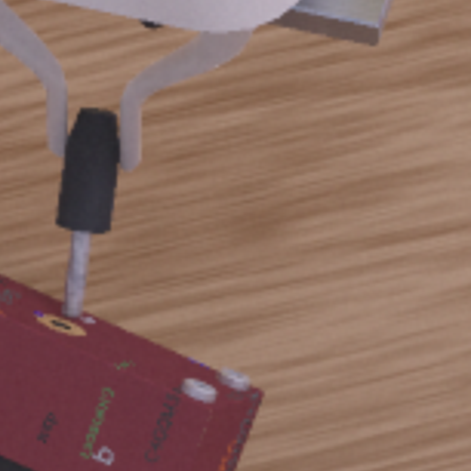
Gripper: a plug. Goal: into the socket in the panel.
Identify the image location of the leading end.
[71, 316]
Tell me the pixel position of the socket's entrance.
[60, 325]
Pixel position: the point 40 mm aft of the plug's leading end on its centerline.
[97, 116]
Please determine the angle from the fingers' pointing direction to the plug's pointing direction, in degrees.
39.3 degrees
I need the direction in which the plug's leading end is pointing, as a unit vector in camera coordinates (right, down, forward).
[-0.15, 0.97, 0.20]
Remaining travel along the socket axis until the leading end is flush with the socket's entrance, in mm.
0.5 mm
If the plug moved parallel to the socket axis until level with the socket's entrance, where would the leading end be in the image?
[70, 319]
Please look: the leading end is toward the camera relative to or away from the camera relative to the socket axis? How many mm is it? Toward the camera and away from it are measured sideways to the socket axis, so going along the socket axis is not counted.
Can't tell exactly from this view: somewhere between 5.0 mm away and 17.0 mm away. I'd look again from closer, or from another side.
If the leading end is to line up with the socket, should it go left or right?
left
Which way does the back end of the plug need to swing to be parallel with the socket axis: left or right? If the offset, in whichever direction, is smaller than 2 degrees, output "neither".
right
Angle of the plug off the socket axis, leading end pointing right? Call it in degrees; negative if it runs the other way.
12.3
